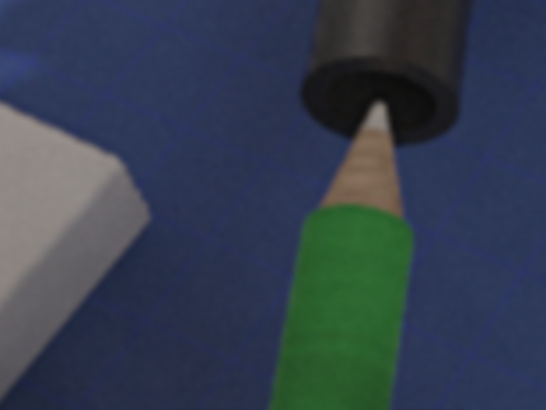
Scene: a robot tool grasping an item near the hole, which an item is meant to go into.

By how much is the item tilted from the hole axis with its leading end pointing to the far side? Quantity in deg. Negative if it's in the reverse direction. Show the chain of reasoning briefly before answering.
If it were straight, the item would be seen about 56° from end-on
It's seen about 56° from end-on
Its back end leans 56 - 56 = 0°
Answer: 0

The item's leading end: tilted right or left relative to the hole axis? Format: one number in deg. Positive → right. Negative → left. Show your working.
Leading end at [379, 106]
20 mm back along its center line: [346, 309]
If it were straight, that would be at [348, 309]
The difference has a component of 1.8 px left
At about 12.76 px/mm, that's 1.8 / 12.76 = 0.1 mm
Its back end leans asin(0.1 / 20) = 0° that way
Answer: 0

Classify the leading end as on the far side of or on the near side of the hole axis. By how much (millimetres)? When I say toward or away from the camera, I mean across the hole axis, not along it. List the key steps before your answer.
Leading end at [379, 106], hole at [380, 103]
Gap along the axis ≈ 0.2 mm
Pushed straight in, it lands at [379, 105]
Its miss has a component of 2.2 px to the far side
Scale that way ≈ 6.45 px/mm
Offset = 2.2 / 6.45 = 0.3 mm
Answer: Far side, 0.3 mm

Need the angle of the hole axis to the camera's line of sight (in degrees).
56°

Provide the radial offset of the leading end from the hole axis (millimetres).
0.4 mm
